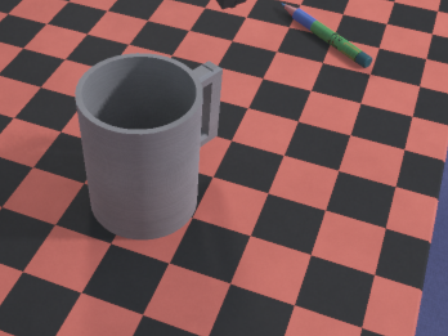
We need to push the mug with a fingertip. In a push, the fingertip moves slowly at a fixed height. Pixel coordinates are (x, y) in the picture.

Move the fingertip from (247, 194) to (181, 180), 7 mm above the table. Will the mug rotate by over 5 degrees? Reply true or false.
true
